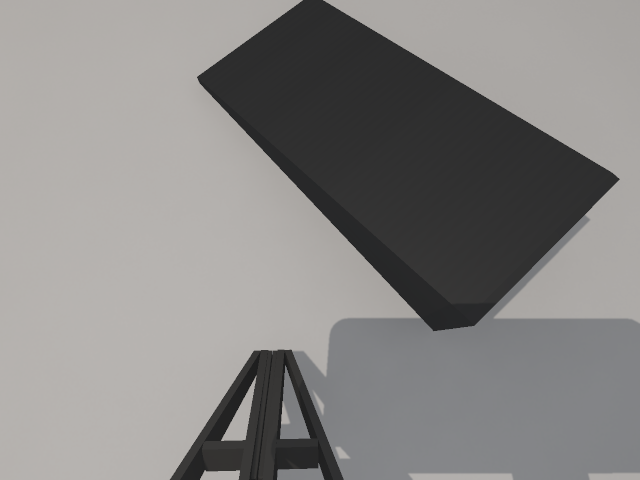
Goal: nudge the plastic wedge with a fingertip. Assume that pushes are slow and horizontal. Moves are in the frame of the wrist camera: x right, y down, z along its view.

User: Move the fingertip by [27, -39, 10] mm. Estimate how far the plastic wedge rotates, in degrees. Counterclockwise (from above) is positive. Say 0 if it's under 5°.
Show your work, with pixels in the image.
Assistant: The push goes from [273, 357] to [380, 198].
In the image, it goes mostly up.
The center of mass is at [405, 165]. Projected to the push's height, it's at [403, 170].
The push's line passes through the center of mass.
Pushing up, through the center of mass, slides it with almost no turn.
Answer: 0
